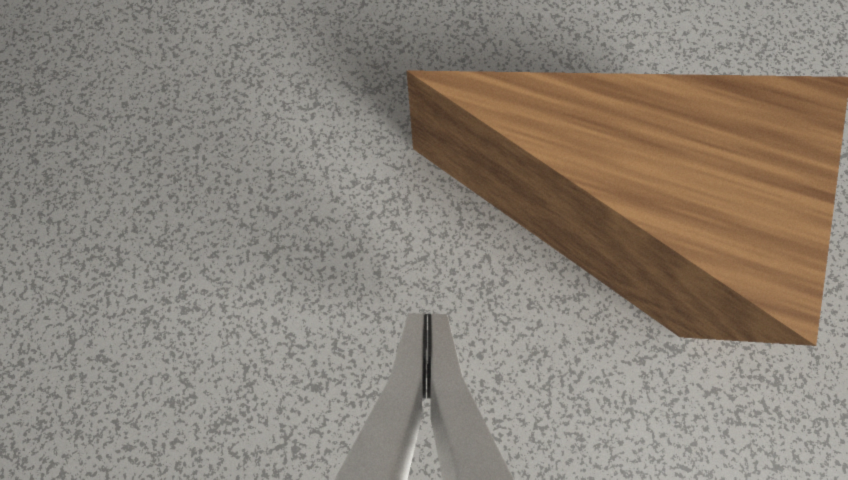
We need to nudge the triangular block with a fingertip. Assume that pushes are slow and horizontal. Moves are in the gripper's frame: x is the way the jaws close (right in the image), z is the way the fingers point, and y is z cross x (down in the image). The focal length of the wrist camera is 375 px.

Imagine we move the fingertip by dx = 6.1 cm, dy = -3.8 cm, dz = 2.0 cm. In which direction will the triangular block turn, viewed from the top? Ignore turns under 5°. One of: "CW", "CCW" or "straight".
straight

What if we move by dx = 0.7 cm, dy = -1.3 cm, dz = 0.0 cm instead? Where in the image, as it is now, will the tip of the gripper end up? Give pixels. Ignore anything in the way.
(454, 287)

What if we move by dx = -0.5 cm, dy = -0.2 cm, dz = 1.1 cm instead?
(412, 307)
